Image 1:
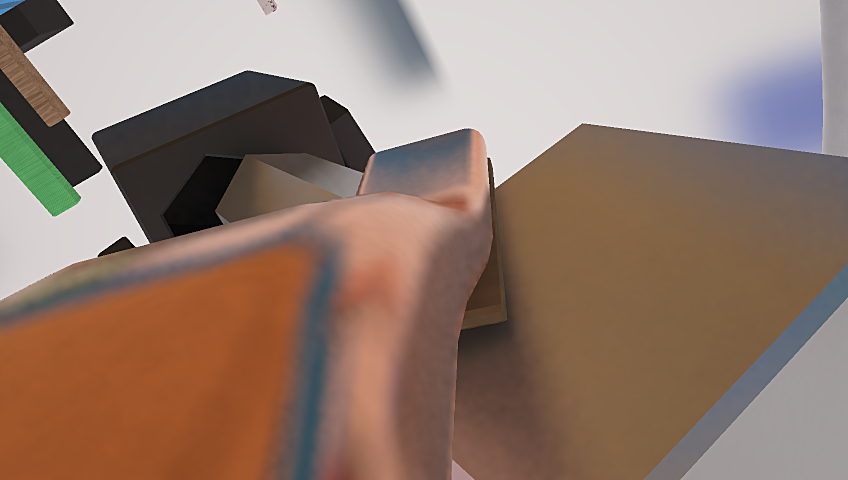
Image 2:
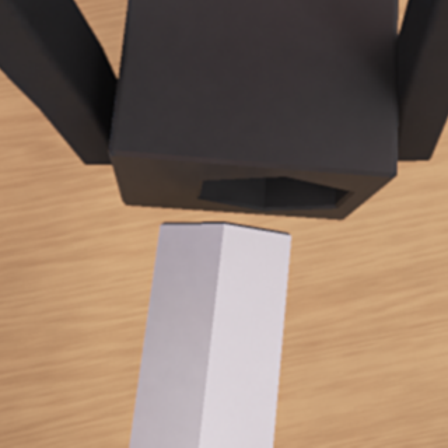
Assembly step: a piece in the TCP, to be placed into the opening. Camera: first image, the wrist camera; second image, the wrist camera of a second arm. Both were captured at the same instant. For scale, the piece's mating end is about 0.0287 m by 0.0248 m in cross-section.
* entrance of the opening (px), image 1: (236, 218)
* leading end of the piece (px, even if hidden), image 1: (275, 206)
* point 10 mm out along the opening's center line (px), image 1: (247, 229)
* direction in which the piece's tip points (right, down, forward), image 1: [-0.52, -0.24, 0.82]
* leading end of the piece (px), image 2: (228, 232)
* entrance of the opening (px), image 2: (273, 195)
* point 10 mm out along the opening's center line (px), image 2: (270, 245)
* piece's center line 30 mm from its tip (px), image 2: (210, 392)
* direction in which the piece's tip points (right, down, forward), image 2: [0.07, -0.95, 0.30]
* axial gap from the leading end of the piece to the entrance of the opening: 8 mm
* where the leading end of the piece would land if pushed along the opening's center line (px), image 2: (230, 193)
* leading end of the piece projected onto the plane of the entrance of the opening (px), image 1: (265, 198)
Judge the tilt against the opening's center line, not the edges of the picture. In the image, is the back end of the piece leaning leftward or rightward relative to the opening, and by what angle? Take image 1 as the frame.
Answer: Rightward, 1.7°
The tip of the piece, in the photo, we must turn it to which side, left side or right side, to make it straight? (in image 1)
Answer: right
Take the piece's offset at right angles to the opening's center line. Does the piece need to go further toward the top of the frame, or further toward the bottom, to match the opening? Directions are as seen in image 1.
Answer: Further toward the bottom
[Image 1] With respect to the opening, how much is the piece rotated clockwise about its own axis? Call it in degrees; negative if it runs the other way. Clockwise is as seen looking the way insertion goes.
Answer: -6.5
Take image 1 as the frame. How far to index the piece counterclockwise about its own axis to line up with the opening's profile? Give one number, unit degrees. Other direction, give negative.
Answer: -6.5
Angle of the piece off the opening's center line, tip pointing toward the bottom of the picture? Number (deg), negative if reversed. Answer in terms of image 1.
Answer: 1.5
